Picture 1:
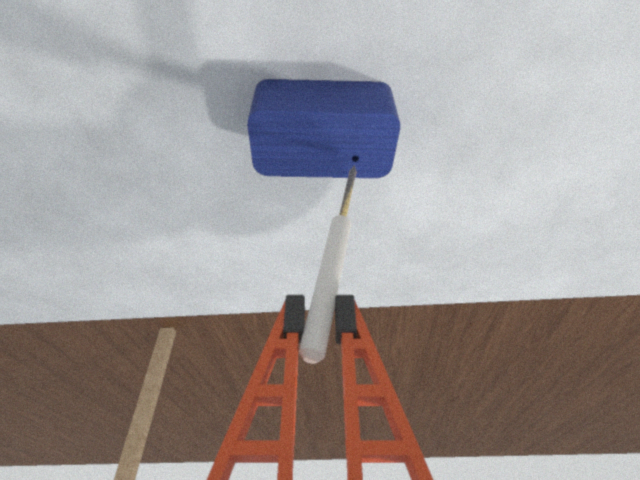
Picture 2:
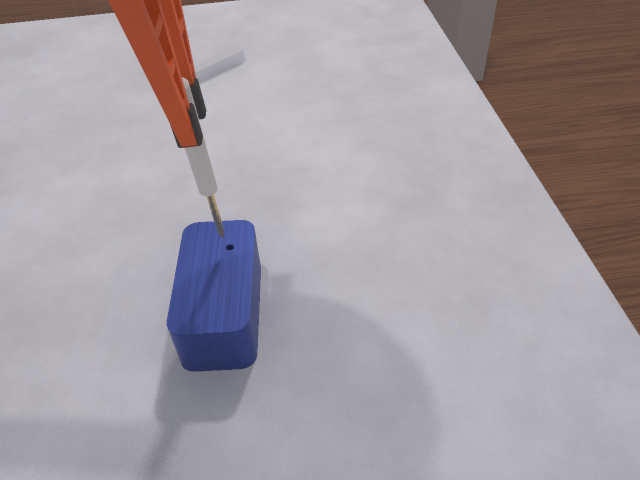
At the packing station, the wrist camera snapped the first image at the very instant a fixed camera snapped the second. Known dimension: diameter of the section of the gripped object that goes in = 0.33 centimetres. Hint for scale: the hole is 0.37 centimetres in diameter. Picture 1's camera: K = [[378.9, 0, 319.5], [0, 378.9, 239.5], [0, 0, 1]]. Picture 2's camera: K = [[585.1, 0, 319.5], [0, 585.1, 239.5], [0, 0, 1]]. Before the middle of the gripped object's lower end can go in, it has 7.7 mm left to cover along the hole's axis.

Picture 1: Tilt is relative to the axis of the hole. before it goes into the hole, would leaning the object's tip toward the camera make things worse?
no
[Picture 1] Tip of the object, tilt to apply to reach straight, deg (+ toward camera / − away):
2°
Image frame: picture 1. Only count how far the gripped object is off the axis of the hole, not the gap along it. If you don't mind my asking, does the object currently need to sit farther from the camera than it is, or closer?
farther
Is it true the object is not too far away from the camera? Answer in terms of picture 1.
Yes
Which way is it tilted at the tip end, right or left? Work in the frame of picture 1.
right
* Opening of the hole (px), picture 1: [355, 159]
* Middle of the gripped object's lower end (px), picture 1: [354, 165]
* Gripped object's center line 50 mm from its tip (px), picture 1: [336, 244]
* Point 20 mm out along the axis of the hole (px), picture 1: [358, 186]
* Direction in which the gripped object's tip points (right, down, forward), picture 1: [0.20, -0.73, 0.65]
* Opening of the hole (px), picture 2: [229, 247]
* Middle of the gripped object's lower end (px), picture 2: [222, 238]
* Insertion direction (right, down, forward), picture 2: [0.04, 0.70, 0.72]
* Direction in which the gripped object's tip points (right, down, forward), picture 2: [0.03, 0.54, 0.84]
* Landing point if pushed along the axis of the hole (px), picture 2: [225, 249]
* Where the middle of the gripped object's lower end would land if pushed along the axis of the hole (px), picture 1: [353, 155]
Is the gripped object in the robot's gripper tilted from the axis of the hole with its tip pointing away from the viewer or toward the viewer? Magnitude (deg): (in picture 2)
Away, 11°
